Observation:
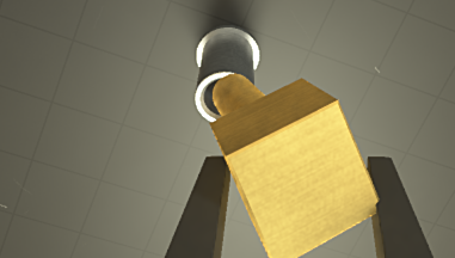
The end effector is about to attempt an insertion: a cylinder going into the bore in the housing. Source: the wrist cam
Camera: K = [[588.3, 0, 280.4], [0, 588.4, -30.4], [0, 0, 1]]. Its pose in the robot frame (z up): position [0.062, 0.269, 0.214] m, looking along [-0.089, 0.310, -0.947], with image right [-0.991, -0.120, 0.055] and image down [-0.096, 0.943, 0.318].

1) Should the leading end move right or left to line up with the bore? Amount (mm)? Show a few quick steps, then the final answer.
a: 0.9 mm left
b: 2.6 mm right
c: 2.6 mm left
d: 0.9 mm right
Leading end at [233, 94], bore at [224, 99]
Gap along the axis ≈ 8.9 mm
Pushed straight in, it lands at [233, 81]
Its miss has a component of 7.6 px right
Scale that way ≈ 2.87 px/mm
Offset = 7.6 / 2.87 = 2.6 mm
=> c
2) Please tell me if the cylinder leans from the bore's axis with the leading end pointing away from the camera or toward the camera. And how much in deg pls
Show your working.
Leading end at [233, 94]
50 mm back along its center line: [264, 132]
If it were straight, that would be at [228, 196]
The difference has a component of 56.2 px toward the camera
At about 3.35 px/mm, that's 56.2 / 3.35 = 16.8 mm
Its rear end leans asin(16.8 / 50) = 20° that way, so its leading end points away from the camera
=> Away, 20°
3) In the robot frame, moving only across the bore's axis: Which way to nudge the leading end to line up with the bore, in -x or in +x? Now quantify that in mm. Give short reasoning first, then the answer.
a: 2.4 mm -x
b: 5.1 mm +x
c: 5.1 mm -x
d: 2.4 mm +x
Move right ≈ -2.7 mm, along [-1.00, -0.04, 0.00]
Move away from the camera ≈ 7.3 mm, along [-0.04, 1.00, 0.00]
x: -2.7 × -1.0 + 7.3 × -0.04 = 2.4 mm
=> d
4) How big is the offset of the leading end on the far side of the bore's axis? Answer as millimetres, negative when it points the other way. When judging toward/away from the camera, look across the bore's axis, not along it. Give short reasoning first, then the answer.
Leading end at [233, 94], bore at [224, 99]
Gap along the axis ≈ 8.9 mm
Pushed straight in, it lands at [233, 81]
Its miss has a component of 18.5 px toward the camera
Scale that way ≈ 2.53 px/mm
Offset = 18.5 / 2.53 = 7.3 mm
=> -7.3
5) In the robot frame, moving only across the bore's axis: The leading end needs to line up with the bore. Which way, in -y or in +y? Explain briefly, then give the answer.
Move right ≈ -2.7 mm, along [-1.00, -0.04, 0.00]
Move away from the camera ≈ 7.3 mm, along [-0.04, 1.00, 0.00]
y: -2.7 × -0.04 + 7.3 × 1.0 = 7.4 mm
=> +y
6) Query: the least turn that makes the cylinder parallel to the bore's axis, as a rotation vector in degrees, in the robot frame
[-20, 9, 0]
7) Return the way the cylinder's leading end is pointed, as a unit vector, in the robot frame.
[0.15, 0.34, -0.93]
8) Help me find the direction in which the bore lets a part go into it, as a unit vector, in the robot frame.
[0.00, 0.00, -1.00]
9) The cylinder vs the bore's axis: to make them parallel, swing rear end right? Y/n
No
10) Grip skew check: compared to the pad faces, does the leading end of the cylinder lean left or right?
Left
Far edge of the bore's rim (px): [223, 117]
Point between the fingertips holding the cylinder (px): [298, 166]
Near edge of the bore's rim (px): [226, 80]
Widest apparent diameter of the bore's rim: 43 px
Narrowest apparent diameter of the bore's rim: 38 px
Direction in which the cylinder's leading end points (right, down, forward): [-0.24, 0.01, 0.97]
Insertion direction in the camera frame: [-0.05, -0.32, 0.95]
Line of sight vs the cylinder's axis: 14°
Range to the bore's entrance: 21.3 cm
